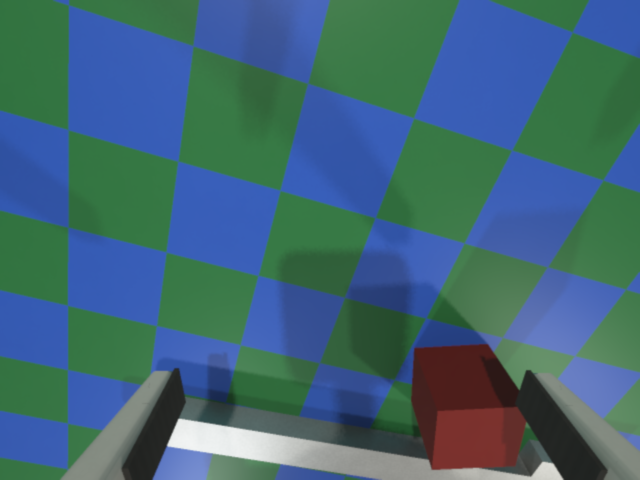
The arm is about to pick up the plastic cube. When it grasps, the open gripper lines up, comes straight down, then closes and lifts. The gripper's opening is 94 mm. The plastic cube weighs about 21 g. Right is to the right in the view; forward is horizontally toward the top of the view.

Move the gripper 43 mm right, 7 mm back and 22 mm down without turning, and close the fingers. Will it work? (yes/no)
no

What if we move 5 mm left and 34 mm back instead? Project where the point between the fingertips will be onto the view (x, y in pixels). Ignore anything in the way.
(333, 465)

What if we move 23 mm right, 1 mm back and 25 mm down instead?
(412, 331)

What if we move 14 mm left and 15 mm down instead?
(304, 349)

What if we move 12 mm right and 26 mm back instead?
(387, 448)

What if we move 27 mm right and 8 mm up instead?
(457, 408)

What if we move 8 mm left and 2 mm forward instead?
(323, 381)

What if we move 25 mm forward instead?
(355, 310)
